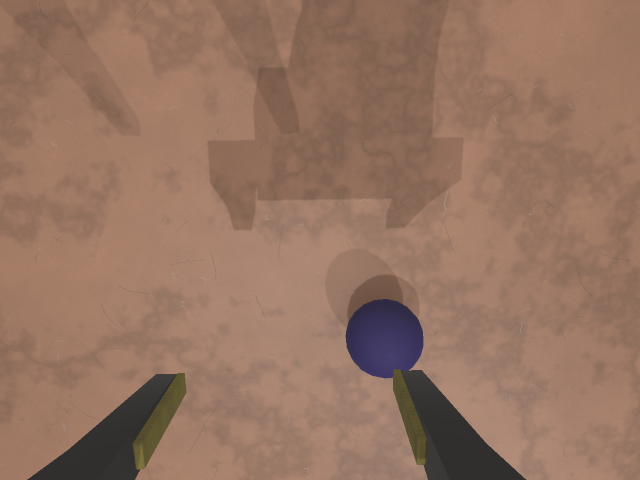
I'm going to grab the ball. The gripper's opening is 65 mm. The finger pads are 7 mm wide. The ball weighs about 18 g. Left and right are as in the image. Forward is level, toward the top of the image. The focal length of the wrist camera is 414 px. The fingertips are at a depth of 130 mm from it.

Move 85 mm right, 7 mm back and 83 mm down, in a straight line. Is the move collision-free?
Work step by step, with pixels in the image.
Path of the gripper's tip: [289, 380] to [465, 305]
Height above the table: 93 mm to 10 mm
After 91 mm, a finger hits the ball at [366, 325].
Answer: No.

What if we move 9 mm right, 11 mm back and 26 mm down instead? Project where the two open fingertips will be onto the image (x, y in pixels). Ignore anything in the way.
[232, 371] and [403, 369]

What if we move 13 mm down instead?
[197, 362] and [386, 359]

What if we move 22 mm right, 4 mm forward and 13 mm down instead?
[262, 349] and [451, 346]

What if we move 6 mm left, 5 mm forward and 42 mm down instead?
[203, 316] and [361, 314]

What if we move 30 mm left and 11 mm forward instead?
[86, 350] and [297, 346]

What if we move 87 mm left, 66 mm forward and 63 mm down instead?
[18, 164] and [170, 161]

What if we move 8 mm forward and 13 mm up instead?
[169, 380] and [402, 376]

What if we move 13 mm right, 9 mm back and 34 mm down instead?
[247, 357] and [409, 354]
